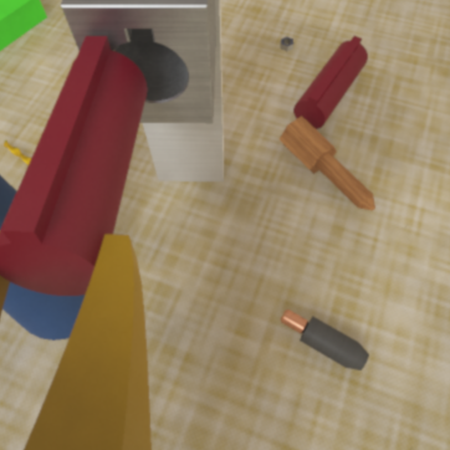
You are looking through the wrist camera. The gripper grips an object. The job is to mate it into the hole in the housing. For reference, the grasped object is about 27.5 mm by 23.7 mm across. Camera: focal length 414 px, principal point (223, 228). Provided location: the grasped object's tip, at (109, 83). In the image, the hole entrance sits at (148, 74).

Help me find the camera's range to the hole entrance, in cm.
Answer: 14.2 cm

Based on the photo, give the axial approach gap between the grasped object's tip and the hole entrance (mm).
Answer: 3.7

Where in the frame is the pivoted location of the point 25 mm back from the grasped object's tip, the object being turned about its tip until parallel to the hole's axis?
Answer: (97, 148)

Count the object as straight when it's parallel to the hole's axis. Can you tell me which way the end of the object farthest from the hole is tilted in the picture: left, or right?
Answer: Left

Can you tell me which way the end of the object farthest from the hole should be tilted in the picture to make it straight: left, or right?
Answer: Right

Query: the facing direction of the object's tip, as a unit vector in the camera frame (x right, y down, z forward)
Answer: [0.04, -0.82, 0.58]

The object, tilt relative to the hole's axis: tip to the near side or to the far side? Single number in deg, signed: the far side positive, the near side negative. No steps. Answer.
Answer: 8.2

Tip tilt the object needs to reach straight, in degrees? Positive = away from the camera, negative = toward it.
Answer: -8.2°

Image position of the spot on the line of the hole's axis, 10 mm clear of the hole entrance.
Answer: (145, 98)

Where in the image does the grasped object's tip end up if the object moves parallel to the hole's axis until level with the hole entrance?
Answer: (110, 75)

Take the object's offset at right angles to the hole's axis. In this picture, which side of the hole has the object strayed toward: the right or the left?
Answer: It has strayed toward the left.

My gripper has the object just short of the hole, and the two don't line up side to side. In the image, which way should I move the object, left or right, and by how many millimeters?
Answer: Right, 11.4 mm

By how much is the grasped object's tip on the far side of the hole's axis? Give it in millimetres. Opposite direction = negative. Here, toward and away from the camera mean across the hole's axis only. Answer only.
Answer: 4.2

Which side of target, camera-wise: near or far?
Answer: Far.

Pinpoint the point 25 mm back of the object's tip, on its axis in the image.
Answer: (91, 138)
